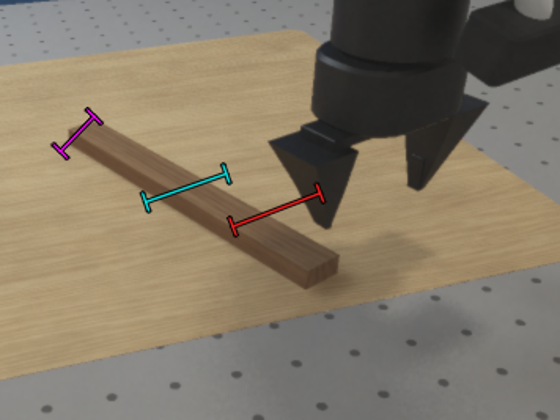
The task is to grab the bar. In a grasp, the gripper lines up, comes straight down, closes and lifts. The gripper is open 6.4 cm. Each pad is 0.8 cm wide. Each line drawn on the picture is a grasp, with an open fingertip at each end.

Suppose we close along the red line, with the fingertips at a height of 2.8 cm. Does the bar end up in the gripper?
No
